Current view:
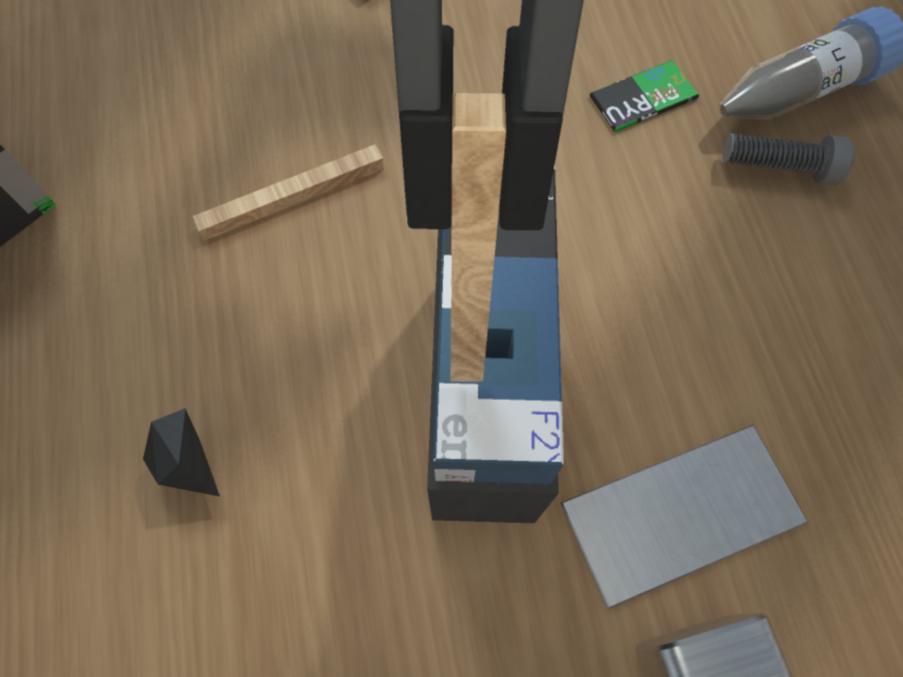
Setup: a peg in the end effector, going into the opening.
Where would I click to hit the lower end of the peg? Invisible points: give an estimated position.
(466, 367)

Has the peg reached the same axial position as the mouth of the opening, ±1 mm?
no

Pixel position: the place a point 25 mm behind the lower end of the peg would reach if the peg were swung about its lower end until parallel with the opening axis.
(469, 326)

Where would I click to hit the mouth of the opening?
(497, 343)

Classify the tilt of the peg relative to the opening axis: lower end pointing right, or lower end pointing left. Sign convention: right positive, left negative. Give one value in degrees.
0.9

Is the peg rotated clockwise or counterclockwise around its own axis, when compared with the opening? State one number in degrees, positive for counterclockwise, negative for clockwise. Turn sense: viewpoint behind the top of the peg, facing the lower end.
1.0

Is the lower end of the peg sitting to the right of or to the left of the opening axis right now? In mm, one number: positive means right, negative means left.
-7

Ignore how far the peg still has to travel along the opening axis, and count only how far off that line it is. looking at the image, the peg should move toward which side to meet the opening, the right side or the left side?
the right side

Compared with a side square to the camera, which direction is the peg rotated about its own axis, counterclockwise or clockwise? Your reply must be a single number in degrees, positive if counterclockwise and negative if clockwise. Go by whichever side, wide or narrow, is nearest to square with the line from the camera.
2.3

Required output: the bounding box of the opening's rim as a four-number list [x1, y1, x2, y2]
[481, 328, 513, 358]

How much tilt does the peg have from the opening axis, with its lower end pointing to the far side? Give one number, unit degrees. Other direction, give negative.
-8.0

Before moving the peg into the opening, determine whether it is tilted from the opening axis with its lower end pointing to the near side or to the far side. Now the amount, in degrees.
8.0° to the near side

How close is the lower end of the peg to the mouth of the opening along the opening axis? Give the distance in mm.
8 mm

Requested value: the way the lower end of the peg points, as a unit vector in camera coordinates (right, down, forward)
[0.00, 0.50, 0.87]

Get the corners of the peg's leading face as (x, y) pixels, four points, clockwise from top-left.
(452, 355), (480, 355), (480, 380), (452, 380)

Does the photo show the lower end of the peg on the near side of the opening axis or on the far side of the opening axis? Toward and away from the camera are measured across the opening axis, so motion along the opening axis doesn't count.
near side

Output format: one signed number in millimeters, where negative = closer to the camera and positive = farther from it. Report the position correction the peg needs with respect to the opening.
10

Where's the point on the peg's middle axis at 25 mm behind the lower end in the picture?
(469, 310)

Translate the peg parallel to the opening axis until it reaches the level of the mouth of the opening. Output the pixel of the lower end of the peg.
(466, 379)

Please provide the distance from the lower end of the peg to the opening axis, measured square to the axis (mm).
12
